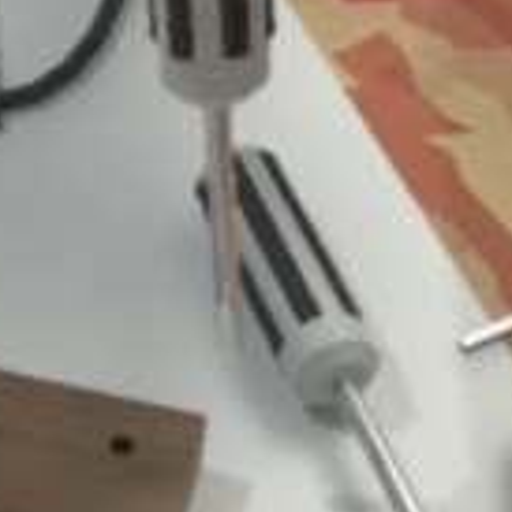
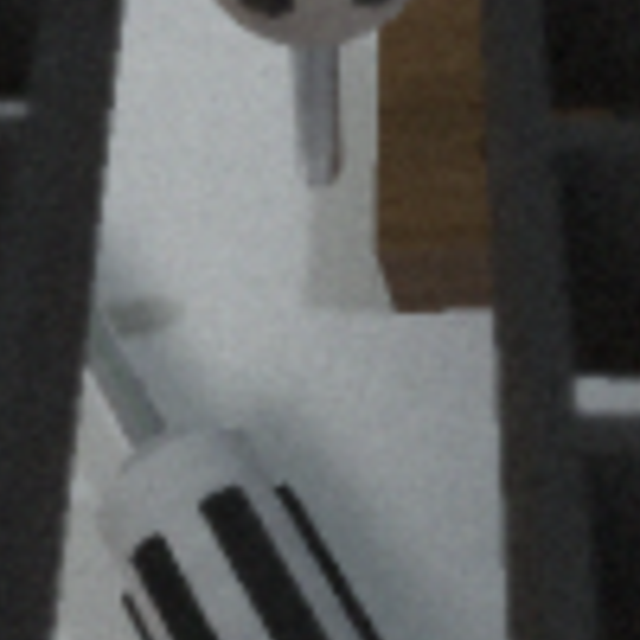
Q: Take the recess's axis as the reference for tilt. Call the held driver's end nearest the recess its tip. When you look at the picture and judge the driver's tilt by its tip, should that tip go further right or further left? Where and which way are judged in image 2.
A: The tip should go further right.
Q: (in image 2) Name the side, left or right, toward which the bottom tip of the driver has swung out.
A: left
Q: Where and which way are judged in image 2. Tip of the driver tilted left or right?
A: Left
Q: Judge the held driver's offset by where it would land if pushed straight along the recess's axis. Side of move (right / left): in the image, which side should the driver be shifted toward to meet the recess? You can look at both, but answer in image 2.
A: Right
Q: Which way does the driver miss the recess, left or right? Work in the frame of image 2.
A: left
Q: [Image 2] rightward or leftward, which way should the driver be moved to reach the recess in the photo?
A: rightward
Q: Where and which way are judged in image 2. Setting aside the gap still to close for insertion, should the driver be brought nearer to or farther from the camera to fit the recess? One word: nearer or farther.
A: farther
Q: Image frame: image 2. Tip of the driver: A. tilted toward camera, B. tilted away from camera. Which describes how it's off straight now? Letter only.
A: B
